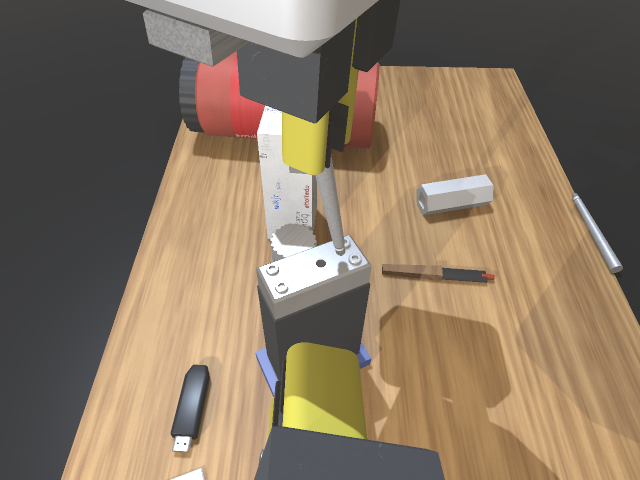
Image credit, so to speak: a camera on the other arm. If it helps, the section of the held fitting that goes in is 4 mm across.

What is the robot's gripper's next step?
Swing the held fitting's tail end 9 deg to the right and 4 deg away from the viewer, pivoting on its bottom. Shift the held fitting 8.1 mm to the left and 1.9 mm toward the viewer. Then guide it straight in.
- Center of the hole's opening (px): (320, 263)
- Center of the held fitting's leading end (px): (341, 253)
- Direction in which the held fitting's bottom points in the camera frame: [0.15, 0.59, 0.79]
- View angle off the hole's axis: 38 deg
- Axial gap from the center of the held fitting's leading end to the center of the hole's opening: 5.0 mm
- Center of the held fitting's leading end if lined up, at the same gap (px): (321, 255)
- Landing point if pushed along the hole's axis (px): (340, 260)
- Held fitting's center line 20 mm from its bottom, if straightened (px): (343, 219)
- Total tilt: 10 deg
